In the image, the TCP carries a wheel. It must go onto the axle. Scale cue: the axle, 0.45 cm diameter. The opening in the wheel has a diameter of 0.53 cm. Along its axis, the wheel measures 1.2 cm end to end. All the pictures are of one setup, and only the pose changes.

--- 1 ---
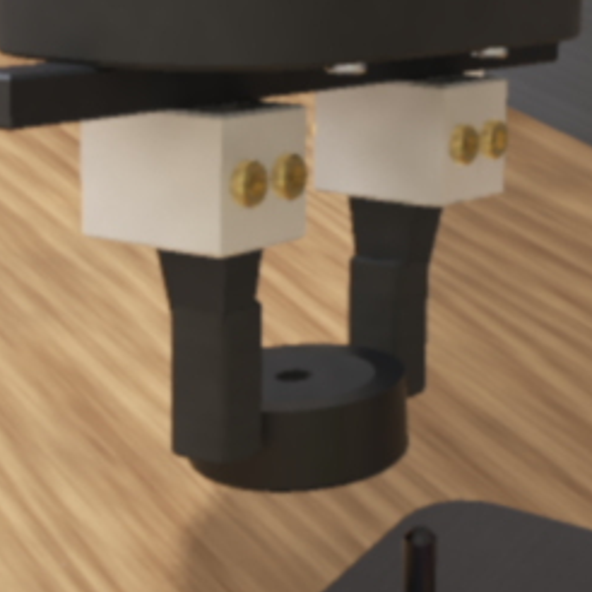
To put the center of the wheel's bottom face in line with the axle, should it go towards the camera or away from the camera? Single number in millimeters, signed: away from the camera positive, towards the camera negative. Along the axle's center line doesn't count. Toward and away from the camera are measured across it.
-12

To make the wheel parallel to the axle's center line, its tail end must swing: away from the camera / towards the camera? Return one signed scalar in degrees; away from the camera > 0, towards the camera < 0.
-8

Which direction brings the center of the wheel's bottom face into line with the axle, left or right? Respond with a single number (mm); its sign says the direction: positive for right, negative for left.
17

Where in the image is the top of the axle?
(420, 530)

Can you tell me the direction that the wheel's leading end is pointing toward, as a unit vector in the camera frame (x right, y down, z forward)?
[0.05, 0.96, 0.28]

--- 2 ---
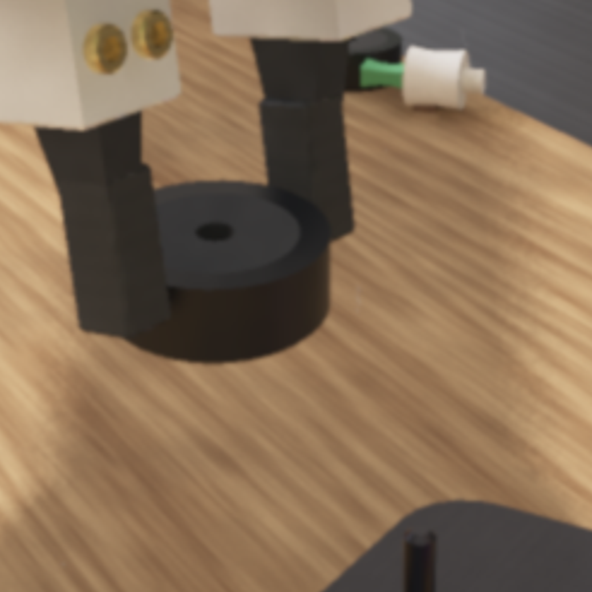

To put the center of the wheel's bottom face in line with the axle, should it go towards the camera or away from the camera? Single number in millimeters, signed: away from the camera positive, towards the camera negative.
-14

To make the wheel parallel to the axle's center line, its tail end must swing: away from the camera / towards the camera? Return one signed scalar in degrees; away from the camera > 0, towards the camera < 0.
7

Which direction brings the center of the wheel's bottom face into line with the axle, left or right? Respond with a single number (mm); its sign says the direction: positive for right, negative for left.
27

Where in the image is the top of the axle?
(420, 530)

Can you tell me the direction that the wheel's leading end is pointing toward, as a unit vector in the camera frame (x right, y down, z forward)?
[-0.02, 0.86, 0.51]

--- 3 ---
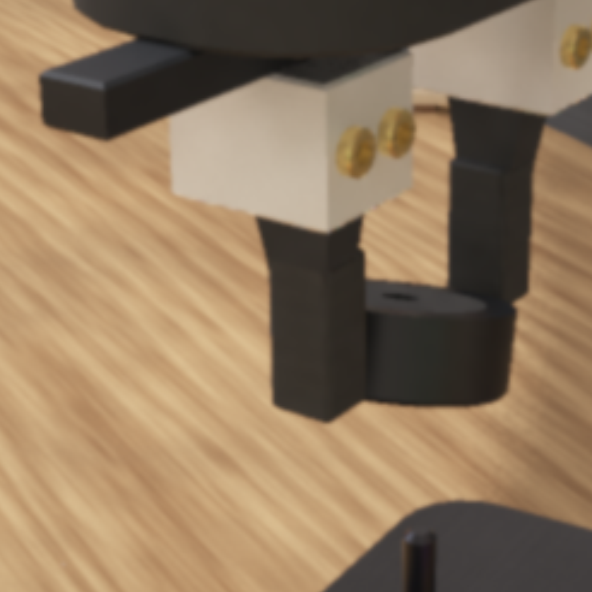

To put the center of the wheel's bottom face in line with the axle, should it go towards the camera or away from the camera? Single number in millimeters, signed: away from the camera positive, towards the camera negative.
-3

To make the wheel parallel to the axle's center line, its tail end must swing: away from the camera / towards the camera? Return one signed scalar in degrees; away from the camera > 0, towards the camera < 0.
-15

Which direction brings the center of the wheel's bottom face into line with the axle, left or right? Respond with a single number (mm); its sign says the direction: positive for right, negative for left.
4

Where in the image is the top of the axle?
(420, 530)

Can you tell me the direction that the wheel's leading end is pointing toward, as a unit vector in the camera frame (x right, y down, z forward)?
[-0.10, 0.98, 0.16]

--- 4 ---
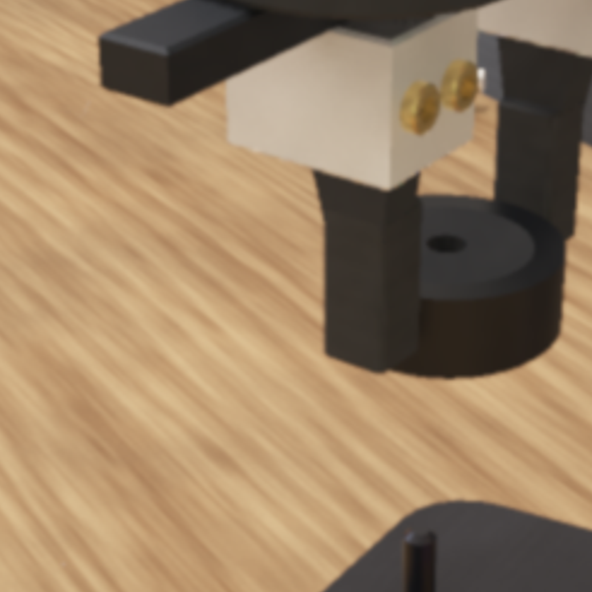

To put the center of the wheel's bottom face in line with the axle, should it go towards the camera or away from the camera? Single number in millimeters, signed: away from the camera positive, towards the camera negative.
-3

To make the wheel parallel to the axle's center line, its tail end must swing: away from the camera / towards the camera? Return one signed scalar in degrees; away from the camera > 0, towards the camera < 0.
4

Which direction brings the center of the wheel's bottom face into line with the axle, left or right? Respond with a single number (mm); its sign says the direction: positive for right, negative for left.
-3

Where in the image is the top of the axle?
(420, 530)

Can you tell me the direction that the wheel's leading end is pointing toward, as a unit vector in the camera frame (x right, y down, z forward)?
[-0.02, 0.88, 0.47]

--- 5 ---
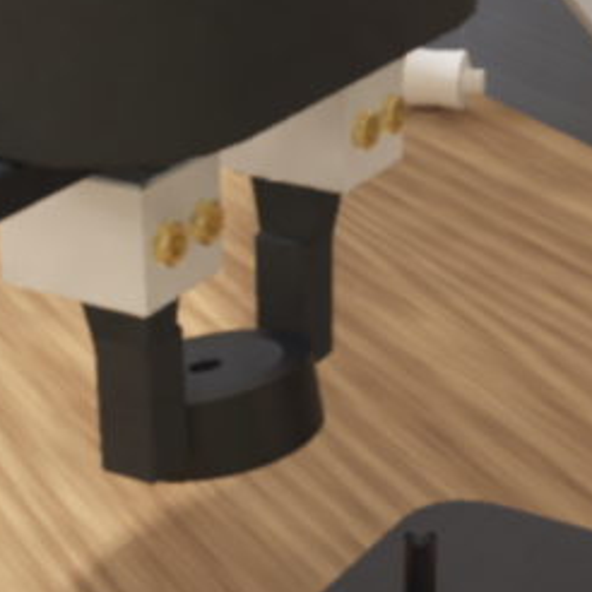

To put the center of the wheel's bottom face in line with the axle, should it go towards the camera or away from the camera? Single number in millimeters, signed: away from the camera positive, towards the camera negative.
-21

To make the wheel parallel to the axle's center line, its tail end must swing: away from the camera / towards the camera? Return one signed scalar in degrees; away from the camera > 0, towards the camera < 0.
-7

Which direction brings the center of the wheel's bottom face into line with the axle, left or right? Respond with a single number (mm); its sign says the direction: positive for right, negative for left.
28

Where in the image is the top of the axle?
(420, 530)

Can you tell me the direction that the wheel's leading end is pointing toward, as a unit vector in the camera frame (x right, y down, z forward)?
[0.17, 0.94, 0.30]

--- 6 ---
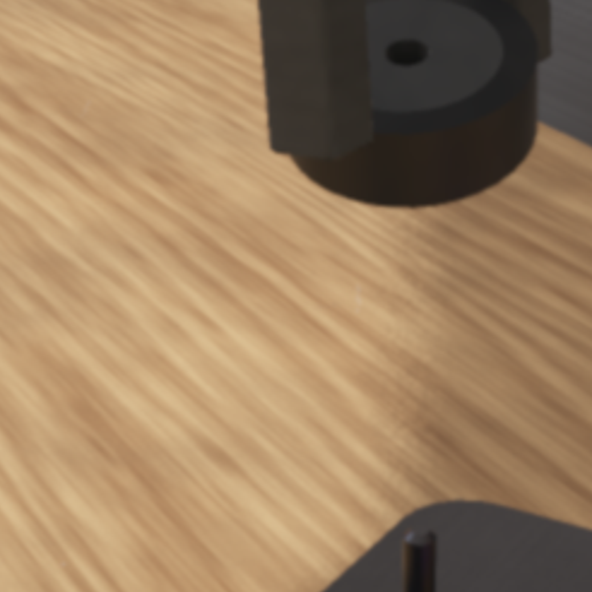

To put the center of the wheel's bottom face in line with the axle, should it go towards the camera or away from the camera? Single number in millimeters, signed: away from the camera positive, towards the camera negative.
4

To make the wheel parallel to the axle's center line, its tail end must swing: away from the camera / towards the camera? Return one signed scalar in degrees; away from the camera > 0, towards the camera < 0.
20

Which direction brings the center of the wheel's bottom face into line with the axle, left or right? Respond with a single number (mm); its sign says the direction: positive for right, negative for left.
2

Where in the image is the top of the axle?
(420, 530)

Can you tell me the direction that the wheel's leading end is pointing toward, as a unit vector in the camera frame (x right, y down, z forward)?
[0.05, 0.72, 0.69]

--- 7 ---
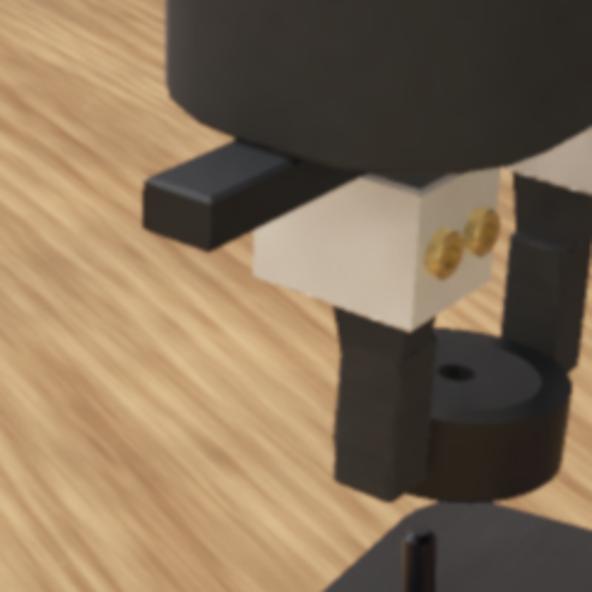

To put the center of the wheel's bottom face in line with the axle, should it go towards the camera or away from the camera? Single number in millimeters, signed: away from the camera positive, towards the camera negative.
-2

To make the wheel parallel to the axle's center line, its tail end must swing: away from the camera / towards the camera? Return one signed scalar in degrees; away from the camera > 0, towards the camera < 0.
-2

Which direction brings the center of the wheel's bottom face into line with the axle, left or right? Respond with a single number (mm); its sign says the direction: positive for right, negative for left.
-3

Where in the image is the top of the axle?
(420, 530)

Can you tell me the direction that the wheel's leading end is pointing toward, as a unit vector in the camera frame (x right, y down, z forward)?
[-0.09, 0.92, 0.38]

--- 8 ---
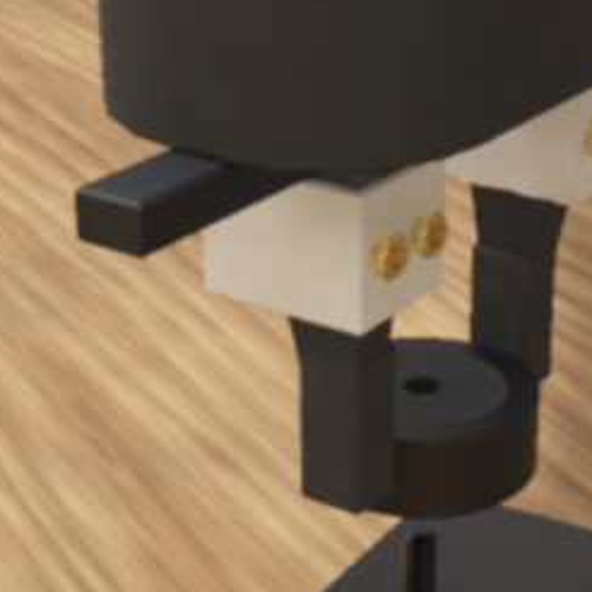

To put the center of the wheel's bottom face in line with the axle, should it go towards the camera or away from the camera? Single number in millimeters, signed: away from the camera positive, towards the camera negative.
0

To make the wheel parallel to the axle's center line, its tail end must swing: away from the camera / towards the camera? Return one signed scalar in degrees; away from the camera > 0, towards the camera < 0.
0

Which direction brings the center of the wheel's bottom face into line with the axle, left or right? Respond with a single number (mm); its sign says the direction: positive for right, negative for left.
0

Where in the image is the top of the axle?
(420, 530)

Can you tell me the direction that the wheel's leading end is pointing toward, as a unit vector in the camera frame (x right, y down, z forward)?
[-0.01, 0.91, 0.41]
